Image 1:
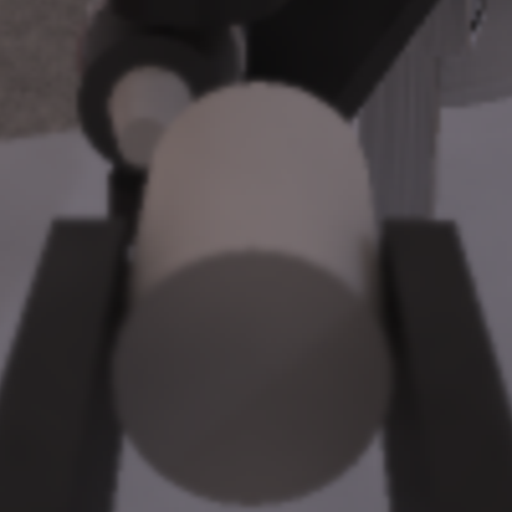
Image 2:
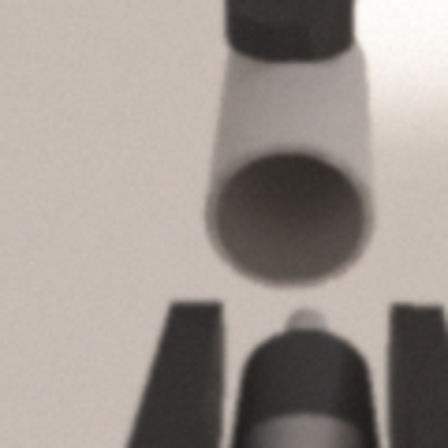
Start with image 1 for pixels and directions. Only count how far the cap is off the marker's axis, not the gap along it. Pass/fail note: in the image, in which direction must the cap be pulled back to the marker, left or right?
Left
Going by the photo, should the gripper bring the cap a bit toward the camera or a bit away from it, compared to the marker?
A bit toward the camera, 0.9 mm.
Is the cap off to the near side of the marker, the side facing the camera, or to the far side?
far
